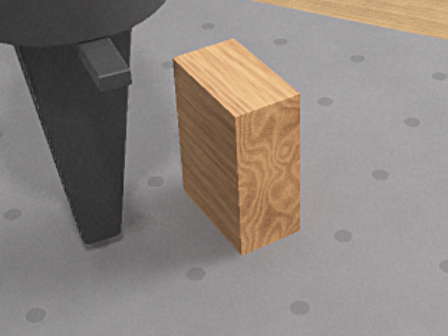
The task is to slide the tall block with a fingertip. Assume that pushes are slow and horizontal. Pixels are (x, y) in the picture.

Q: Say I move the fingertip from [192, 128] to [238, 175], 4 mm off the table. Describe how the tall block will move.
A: It slides, and turns clockwise by about 5° (seen from above).
